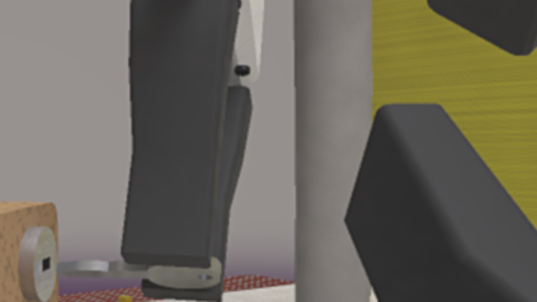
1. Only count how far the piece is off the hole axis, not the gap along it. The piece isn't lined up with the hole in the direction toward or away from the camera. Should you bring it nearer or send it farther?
Nearer
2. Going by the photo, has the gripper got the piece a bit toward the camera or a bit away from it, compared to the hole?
A bit away from the camera, 5 mm.
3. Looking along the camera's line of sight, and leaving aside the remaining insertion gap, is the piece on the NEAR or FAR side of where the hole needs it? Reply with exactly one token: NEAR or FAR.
FAR
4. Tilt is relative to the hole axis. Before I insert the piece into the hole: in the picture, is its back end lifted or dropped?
Lifted
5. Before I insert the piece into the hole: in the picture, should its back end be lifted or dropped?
Dropped
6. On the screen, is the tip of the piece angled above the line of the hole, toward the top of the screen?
No
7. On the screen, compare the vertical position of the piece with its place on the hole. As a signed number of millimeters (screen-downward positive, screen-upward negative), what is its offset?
+1 mm
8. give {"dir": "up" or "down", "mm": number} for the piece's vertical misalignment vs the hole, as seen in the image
{"dir": "down", "mm": 1}
